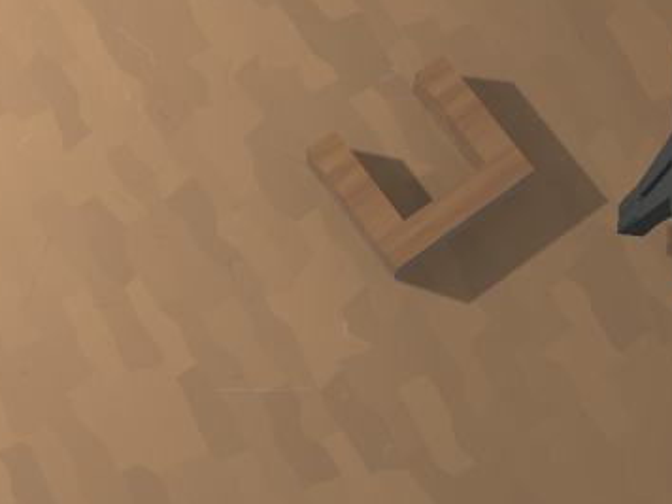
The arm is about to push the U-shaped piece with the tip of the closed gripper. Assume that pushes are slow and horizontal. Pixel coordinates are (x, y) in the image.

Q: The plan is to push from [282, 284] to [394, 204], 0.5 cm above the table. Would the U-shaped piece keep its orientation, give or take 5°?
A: Yes.
